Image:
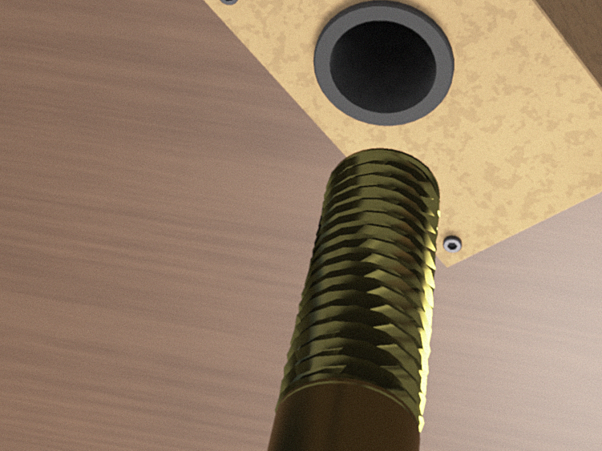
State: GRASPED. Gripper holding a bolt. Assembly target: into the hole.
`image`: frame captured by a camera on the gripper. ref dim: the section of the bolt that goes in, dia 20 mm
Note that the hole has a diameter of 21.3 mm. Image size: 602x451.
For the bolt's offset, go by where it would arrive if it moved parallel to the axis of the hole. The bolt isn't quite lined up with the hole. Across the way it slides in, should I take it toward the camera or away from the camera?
toward
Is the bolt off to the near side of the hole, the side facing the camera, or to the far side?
far
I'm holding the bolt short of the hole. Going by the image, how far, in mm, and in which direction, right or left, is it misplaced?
4.7 mm, right
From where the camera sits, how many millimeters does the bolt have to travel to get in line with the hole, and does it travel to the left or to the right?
4.7 mm, to the left
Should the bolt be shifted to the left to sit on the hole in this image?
Yes
